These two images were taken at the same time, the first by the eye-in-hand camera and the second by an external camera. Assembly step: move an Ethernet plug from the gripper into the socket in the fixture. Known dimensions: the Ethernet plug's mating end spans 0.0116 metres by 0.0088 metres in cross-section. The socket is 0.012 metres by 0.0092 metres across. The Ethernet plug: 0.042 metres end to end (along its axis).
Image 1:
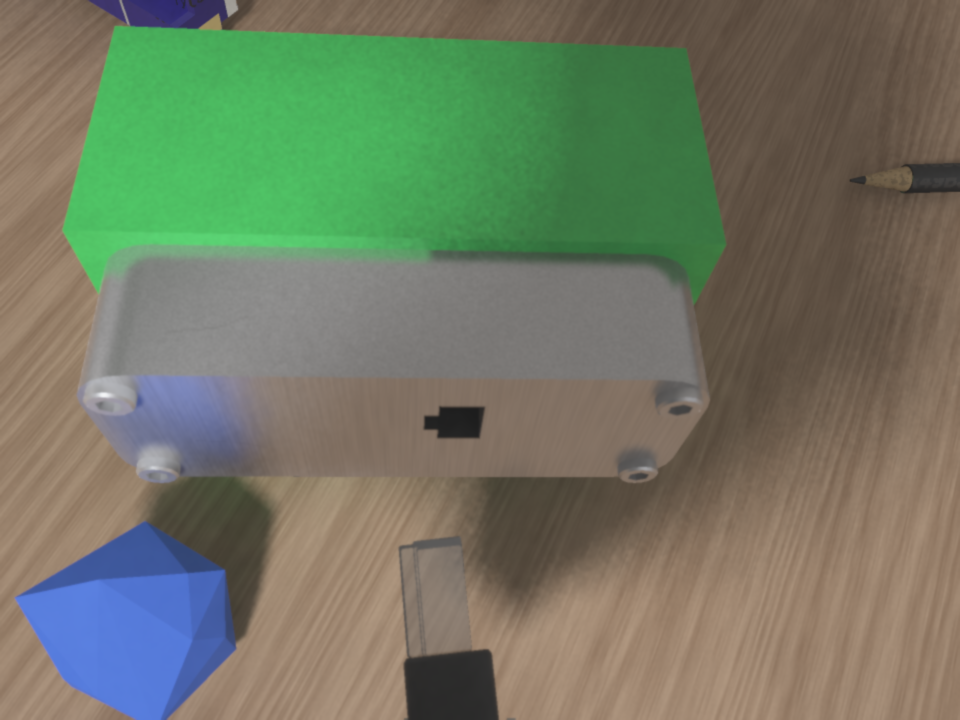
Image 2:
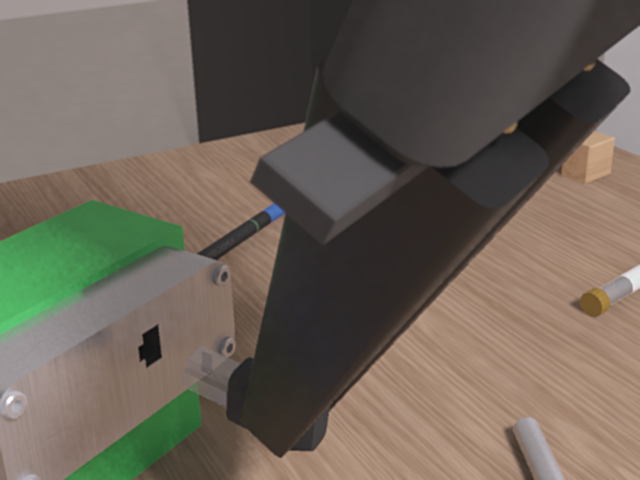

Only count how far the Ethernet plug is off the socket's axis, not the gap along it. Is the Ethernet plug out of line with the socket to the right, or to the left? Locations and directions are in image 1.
left

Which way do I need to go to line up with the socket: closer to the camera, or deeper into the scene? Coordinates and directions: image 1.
Deeper into the scene.

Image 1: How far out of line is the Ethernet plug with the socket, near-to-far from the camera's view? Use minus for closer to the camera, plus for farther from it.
-2 mm

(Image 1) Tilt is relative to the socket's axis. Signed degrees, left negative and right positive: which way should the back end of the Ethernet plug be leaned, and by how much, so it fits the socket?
-5°

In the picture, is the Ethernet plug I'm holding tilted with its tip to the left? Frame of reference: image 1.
Yes

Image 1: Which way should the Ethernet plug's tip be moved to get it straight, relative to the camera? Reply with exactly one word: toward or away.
away

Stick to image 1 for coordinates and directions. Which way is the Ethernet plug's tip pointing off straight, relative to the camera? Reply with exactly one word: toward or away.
toward

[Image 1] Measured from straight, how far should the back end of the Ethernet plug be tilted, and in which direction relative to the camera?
10°, toward the camera
